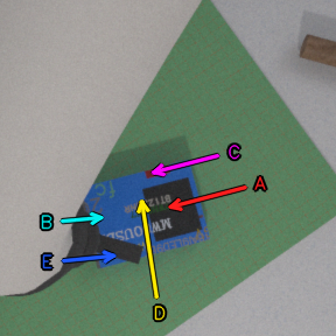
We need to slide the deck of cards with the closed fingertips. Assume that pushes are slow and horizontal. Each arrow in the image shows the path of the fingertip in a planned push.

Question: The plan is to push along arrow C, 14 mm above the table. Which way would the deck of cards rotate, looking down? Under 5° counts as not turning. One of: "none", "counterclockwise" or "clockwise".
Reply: counterclockwise
